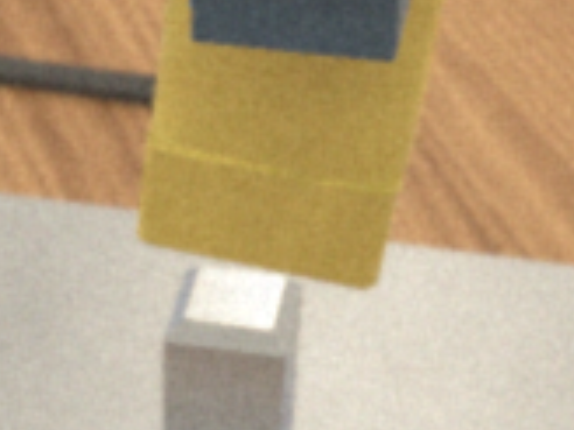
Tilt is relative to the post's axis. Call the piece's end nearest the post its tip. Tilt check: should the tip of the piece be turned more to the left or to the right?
right

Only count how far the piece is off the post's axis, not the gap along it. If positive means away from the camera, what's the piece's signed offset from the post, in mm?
-2 mm

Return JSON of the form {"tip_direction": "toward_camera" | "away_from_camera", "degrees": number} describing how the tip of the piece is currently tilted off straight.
{"tip_direction": "toward_camera", "degrees": 3}

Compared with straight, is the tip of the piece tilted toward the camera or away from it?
The tip is tilted 3° toward the camera.

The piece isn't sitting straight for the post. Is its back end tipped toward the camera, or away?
Away

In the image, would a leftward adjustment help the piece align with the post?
Yes

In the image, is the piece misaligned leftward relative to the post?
No
